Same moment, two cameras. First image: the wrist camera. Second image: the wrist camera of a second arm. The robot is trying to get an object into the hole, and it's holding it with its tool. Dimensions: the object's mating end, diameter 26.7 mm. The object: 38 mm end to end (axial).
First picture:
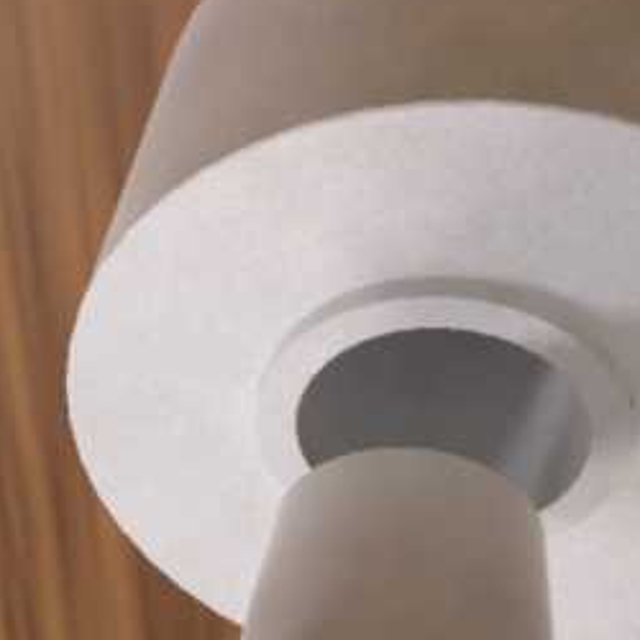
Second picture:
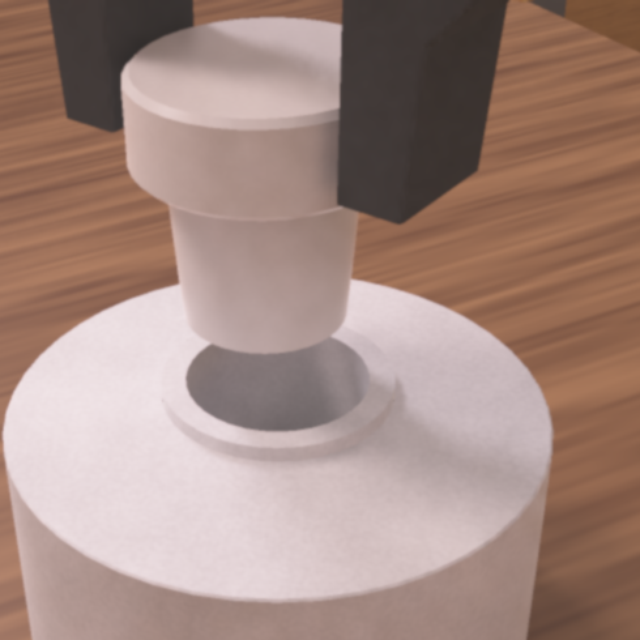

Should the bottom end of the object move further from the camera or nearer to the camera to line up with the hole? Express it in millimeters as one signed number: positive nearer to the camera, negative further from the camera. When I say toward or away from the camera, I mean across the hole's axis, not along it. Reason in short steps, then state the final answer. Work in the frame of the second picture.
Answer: The second picture: leading end at (265, 308), hole at (277, 376)
The first picture: leading end at (409, 541), hole at (443, 434)
Let g be the gap along the axis, d the offset away from the second picture's camera, and s the offset to the right in the second picture
s ≈ -1.7 mm
In the second picture it looks 10.0 mm out along the axis: 0.82 g + 0.57 d = 10.0
In the first picture it looks -2.3 mm across the axis (right is positive): -0.89 d + 0.45 s = -2.3
Solving: g = 11.0 mm, d = 1.7 mm
Final answer: 1.7
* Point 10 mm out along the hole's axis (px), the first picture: (436, 528)
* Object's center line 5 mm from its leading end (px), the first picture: (404, 593)
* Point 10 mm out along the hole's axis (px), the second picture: (276, 320)
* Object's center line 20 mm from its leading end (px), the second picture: (263, 185)
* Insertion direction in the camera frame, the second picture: [0.05, 0.83, 0.55]
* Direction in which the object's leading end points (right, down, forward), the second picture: [0.05, 0.83, 0.55]
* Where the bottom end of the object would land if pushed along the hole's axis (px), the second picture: (265, 370)
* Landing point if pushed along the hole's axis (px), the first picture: (418, 438)
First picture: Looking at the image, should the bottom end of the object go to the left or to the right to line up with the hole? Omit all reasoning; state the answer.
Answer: Right
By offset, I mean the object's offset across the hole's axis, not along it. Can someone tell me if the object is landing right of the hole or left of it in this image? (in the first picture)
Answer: It's landing left of it.
